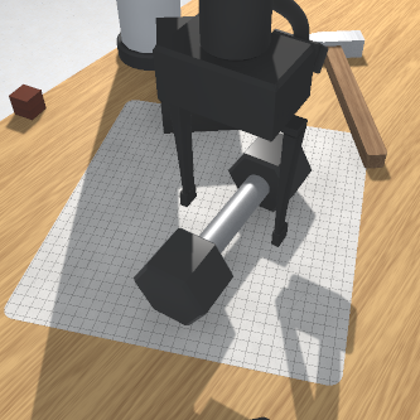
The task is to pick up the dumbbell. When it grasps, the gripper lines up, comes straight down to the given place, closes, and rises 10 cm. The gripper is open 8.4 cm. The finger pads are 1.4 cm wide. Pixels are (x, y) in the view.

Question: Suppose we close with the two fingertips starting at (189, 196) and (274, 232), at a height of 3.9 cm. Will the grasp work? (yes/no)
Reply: no
